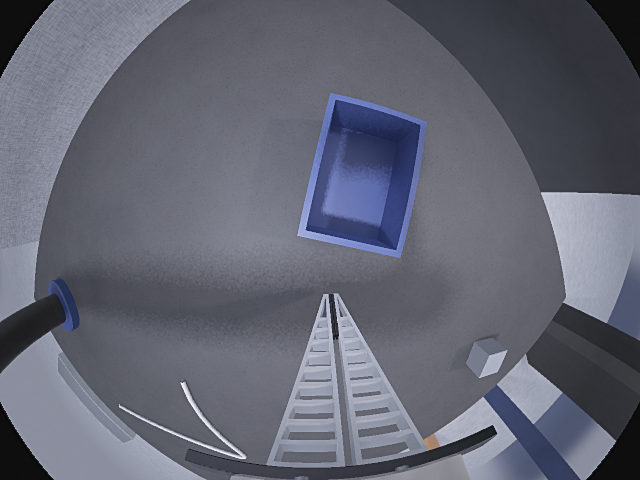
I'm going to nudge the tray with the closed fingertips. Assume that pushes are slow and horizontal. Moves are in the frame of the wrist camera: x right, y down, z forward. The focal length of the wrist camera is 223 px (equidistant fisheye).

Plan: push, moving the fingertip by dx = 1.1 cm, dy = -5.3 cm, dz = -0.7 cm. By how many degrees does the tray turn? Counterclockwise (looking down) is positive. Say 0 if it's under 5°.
0
